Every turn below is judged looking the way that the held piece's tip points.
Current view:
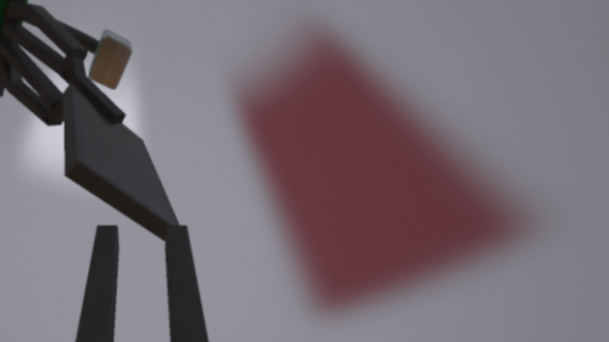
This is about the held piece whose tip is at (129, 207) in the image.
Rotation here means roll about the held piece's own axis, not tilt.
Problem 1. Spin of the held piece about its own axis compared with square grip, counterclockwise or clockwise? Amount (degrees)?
counterclockwise, 17°
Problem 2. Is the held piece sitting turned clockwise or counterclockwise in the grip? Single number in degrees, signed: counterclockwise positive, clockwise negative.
17
